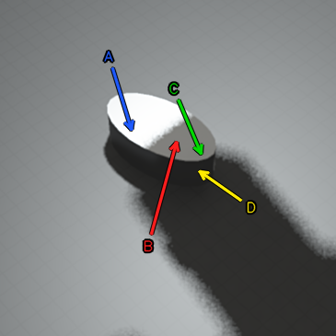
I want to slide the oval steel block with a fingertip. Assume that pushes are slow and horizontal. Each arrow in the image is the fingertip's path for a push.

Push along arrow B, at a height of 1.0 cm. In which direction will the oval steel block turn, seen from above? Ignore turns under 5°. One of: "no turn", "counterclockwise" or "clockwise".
counterclockwise

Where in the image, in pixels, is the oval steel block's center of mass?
(160, 139)

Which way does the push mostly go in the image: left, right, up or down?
up
